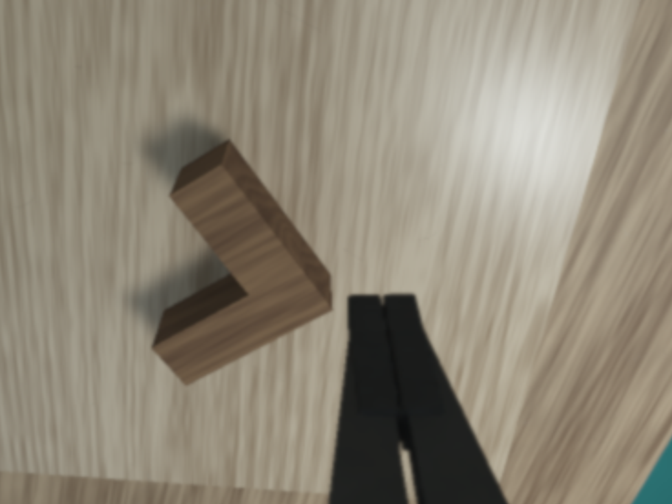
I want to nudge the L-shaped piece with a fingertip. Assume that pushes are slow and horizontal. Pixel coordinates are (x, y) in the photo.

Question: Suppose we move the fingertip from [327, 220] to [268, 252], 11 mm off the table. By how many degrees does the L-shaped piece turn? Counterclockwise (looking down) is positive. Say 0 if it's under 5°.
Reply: 0
